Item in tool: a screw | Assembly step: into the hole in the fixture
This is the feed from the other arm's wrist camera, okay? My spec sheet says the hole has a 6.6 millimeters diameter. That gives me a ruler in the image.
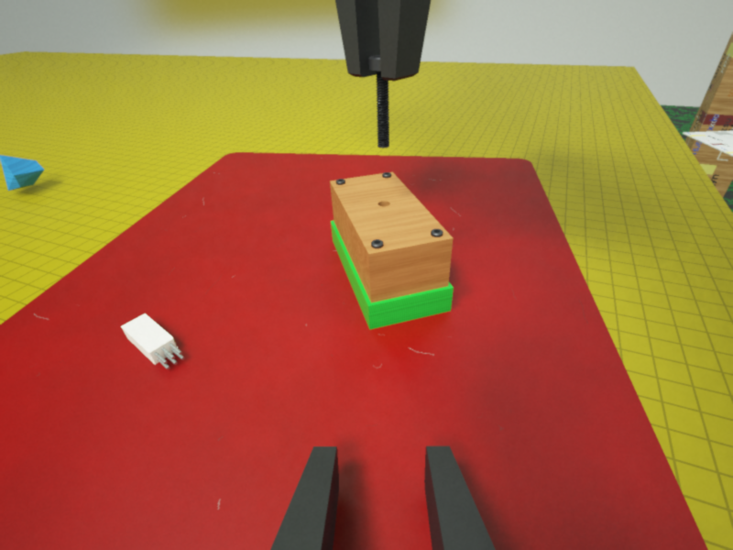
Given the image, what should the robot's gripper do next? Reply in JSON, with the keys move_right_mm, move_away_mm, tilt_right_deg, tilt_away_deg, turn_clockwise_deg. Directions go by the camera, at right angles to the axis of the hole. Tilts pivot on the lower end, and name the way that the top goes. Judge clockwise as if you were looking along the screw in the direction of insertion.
{"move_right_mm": -0.2, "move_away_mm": -0.1, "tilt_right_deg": 0, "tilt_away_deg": -1, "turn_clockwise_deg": 0}
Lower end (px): (383, 146)
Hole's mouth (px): (384, 203)
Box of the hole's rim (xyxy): [377, 201, 390, 206]
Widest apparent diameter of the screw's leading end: 12 px
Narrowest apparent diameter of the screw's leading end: 4 px
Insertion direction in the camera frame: [0.03, 0.80, 0.59]
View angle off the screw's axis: 72.9°
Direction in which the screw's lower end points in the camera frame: [0.03, 0.81, 0.58]
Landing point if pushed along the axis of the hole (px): (384, 203)
